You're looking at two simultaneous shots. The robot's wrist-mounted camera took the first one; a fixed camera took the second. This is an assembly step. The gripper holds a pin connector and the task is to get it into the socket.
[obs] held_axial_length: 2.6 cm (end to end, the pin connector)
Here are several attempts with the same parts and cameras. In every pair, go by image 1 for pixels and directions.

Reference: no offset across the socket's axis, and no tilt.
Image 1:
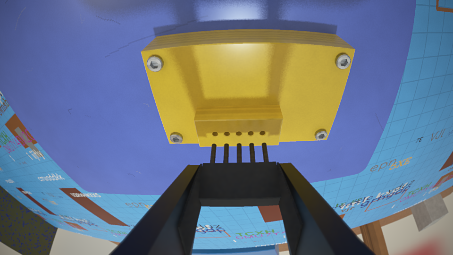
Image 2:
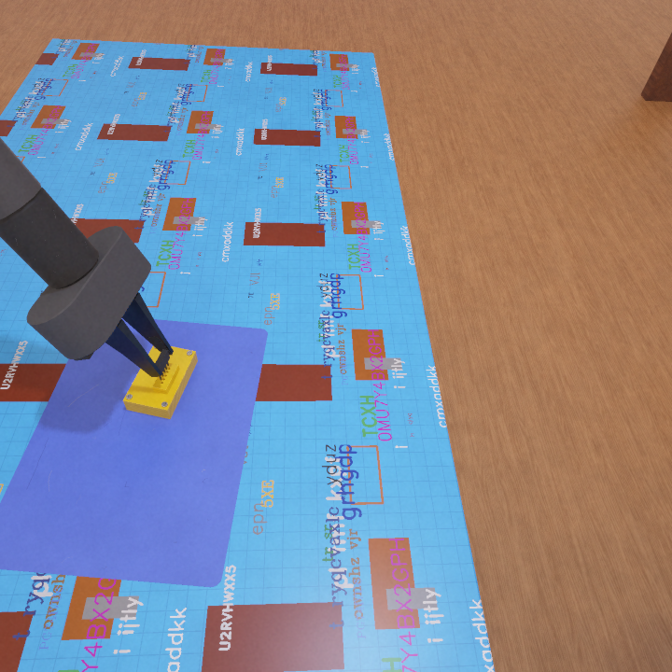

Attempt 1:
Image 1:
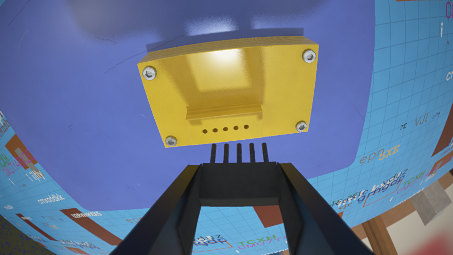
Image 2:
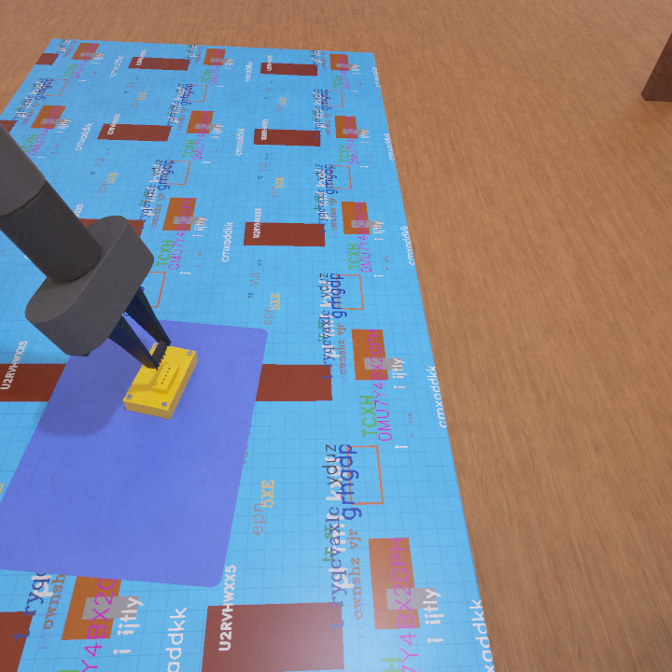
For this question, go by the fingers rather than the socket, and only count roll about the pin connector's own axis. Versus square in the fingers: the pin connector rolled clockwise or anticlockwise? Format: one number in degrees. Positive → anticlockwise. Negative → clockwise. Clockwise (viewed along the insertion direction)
0.0
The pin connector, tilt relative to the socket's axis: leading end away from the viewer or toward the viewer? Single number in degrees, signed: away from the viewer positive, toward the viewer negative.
-5.4
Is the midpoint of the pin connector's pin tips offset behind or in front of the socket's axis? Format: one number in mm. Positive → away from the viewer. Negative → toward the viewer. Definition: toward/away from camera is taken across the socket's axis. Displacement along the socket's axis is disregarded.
-4.6
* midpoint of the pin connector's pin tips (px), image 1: (239, 144)

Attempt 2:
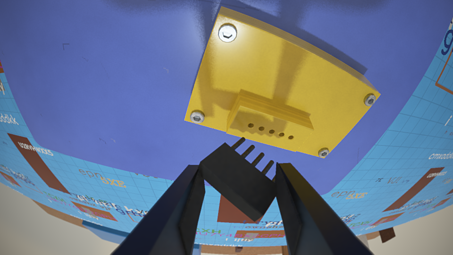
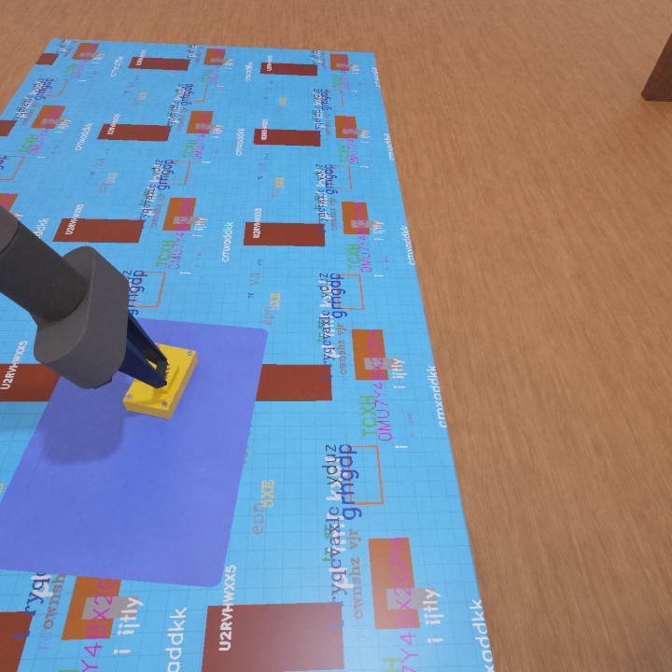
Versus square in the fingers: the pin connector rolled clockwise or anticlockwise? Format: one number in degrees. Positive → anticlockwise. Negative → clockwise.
-28.0
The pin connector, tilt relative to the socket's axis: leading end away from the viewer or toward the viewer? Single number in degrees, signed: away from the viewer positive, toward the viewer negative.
22.1
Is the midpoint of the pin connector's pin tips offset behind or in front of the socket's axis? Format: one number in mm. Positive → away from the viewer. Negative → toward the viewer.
2.0
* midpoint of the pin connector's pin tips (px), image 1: (262, 154)

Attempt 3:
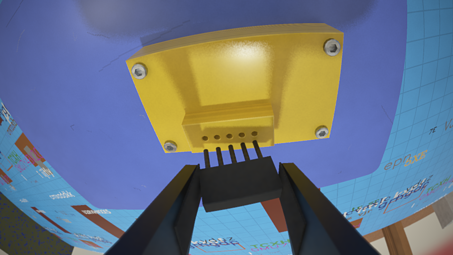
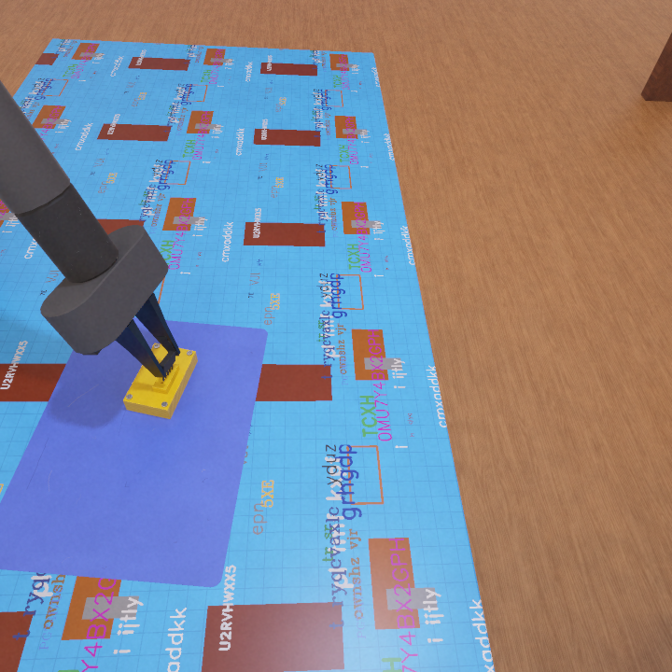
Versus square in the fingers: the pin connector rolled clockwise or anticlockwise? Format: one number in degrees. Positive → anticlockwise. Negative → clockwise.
2.1
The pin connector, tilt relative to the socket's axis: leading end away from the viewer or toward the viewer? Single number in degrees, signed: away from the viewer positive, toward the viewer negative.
-0.8
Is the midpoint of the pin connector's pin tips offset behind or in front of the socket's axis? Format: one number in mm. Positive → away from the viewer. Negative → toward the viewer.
3.2
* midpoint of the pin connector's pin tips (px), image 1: (230, 146)

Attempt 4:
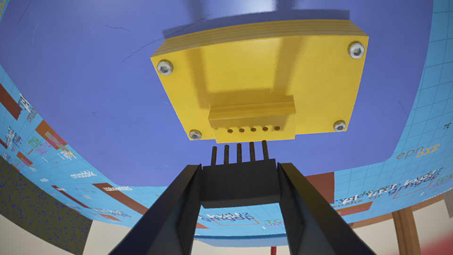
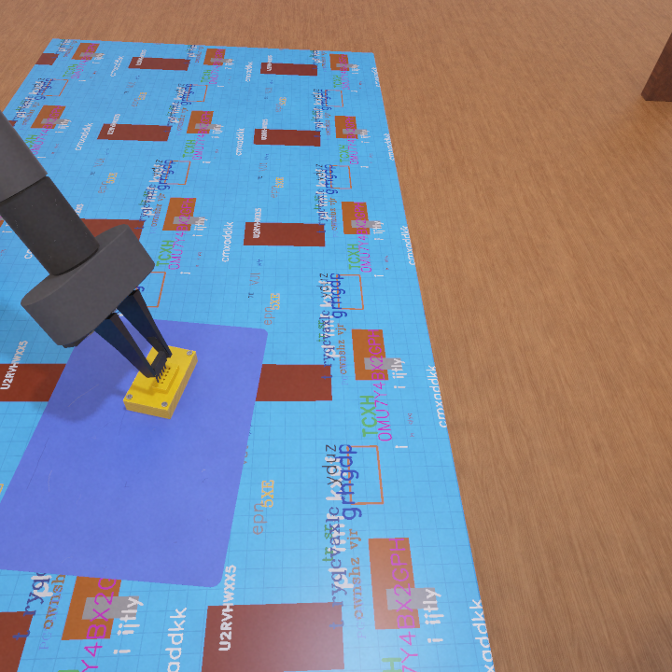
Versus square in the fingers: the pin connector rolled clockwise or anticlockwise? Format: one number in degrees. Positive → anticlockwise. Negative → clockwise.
8.5
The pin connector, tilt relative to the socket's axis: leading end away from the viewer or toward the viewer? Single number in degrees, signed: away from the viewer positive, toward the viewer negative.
4.7
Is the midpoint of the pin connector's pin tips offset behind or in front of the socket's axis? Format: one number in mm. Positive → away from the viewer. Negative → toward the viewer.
0.4
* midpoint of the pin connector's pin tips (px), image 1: (239, 144)

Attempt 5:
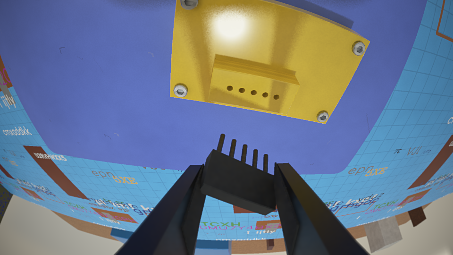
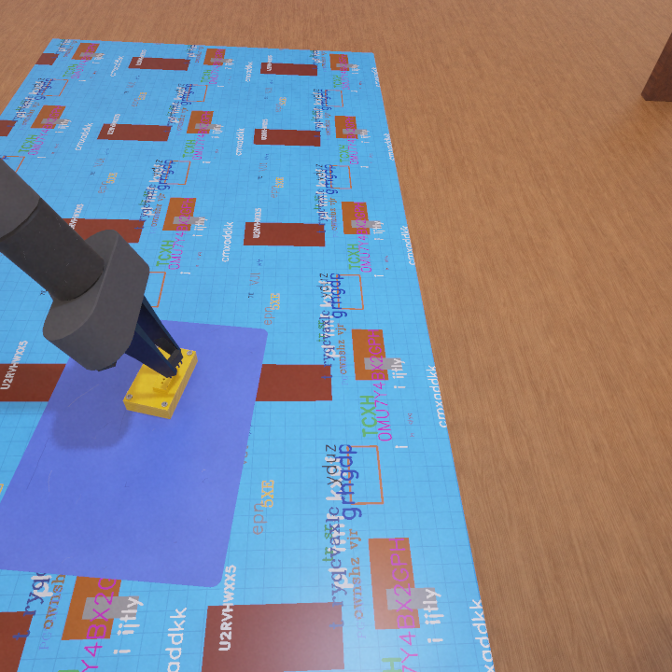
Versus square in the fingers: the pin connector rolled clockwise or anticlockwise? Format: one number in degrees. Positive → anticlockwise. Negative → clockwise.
-29.4
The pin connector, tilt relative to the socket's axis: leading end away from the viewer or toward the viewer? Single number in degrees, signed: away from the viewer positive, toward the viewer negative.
3.1
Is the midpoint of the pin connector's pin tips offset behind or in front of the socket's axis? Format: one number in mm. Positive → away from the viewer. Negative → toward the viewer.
14.8
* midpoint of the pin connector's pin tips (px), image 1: (245, 145)
